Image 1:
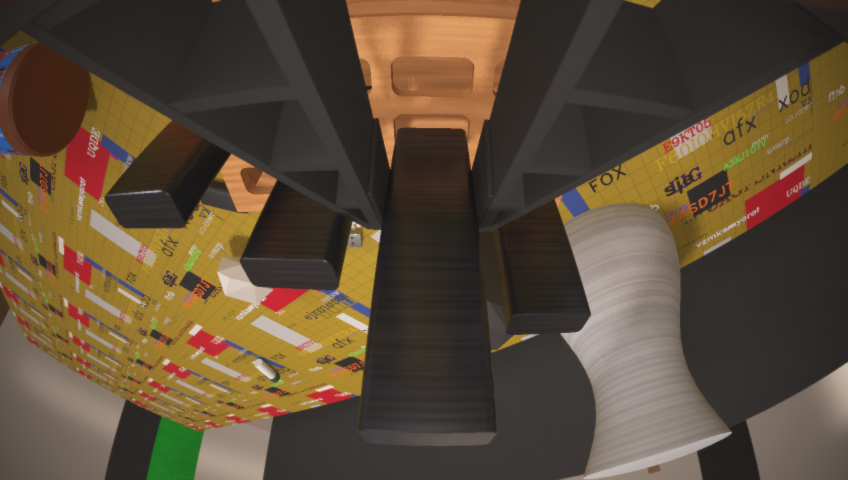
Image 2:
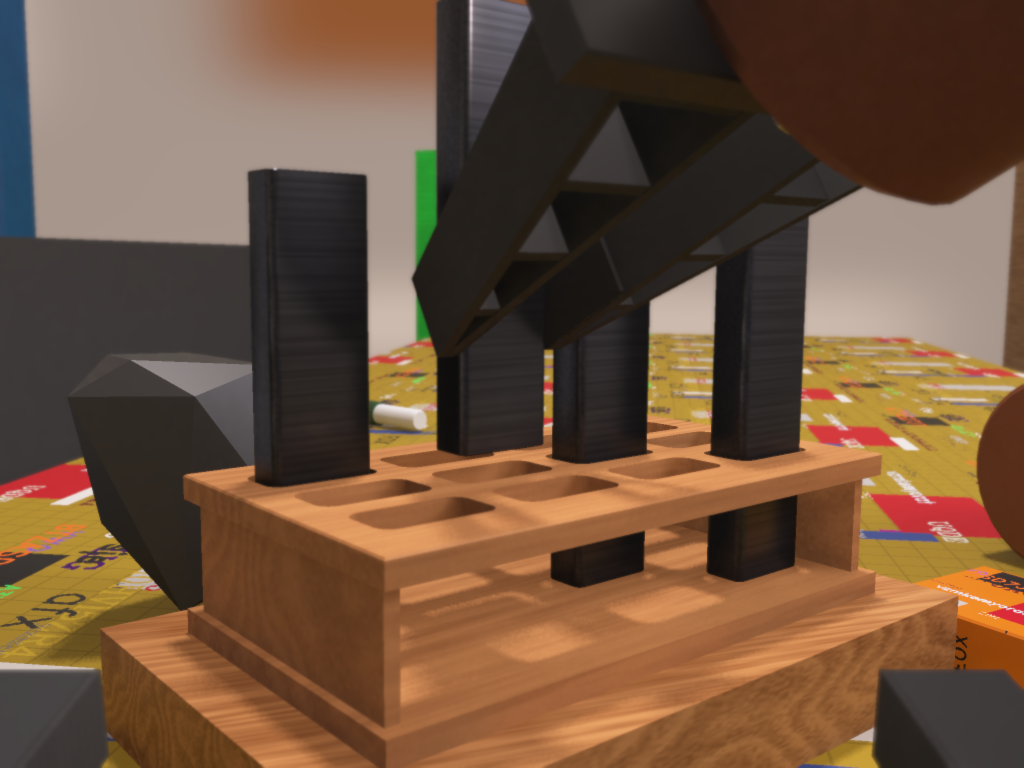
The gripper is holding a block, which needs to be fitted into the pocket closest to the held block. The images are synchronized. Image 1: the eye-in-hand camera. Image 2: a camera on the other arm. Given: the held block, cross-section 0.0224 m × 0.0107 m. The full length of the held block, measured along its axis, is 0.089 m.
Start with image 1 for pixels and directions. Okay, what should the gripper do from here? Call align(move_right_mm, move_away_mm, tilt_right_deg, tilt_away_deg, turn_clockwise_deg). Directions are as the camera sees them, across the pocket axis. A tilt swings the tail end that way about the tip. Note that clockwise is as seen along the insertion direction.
align(0.1, -0.9, 0, 0, 0)
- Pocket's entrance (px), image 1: (431, 131)
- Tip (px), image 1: (431, 141)
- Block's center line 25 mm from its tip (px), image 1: (430, 189)
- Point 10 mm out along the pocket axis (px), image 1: (431, 147)
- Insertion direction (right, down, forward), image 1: [0.01, -0.73, 0.68]
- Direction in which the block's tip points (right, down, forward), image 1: [0.01, -0.73, 0.68]
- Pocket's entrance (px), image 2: (493, 471)
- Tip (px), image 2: (490, 447)
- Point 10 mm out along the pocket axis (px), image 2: (493, 424)
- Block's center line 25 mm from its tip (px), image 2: (491, 328)
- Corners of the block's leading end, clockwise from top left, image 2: (432, 449), (515, 438), (547, 445), (463, 457)
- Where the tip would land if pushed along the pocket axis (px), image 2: (490, 470)
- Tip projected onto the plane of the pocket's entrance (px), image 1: (431, 134)
